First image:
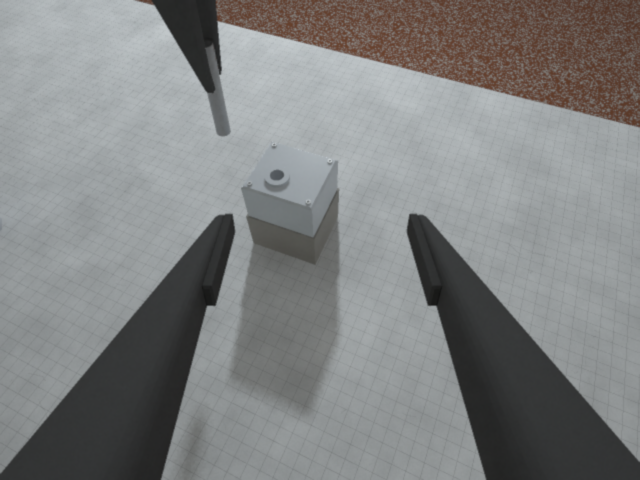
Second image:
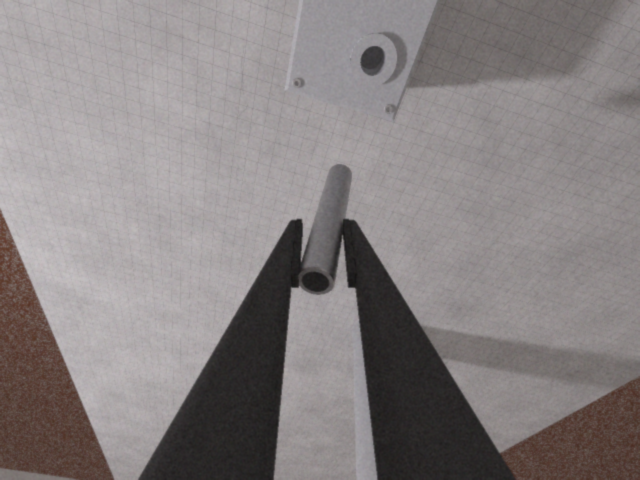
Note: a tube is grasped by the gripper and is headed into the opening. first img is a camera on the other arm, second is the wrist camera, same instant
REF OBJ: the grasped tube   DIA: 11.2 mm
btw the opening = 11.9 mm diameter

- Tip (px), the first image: (223, 131)
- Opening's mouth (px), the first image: (277, 175)
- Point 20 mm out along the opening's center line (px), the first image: (274, 157)
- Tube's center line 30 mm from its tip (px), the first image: (216, 97)
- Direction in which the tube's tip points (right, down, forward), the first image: [0.00, 0.61, 0.79]
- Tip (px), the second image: (340, 175)
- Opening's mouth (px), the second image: (373, 61)
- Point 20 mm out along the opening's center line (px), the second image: (377, 68)
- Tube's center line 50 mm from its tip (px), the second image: (324, 241)
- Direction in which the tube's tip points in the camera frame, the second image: [0.15, -0.60, 0.78]
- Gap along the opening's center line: 29.2 mm
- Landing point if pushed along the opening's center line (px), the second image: (340, 151)
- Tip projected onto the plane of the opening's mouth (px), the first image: (230, 158)
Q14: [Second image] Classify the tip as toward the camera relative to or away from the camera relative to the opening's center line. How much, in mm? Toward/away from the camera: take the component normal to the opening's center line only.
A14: Away, 38.8 mm
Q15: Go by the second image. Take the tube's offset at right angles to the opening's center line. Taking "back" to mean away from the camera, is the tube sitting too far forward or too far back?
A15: too far back
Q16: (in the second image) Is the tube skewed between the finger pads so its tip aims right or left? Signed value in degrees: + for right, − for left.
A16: 8.7
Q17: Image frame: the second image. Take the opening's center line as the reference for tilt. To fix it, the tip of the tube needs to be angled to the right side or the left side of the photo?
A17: It needs to be angled to the left side.
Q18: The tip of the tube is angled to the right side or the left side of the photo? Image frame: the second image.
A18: It is angled to the right side.
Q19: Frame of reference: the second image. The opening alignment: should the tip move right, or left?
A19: Right
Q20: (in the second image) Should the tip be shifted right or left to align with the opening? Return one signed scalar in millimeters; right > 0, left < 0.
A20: 21.1
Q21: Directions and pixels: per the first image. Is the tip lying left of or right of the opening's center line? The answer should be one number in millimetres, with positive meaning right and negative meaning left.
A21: -34.2
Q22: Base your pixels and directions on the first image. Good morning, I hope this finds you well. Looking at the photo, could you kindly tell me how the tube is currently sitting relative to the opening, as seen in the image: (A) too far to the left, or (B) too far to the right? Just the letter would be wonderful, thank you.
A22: A
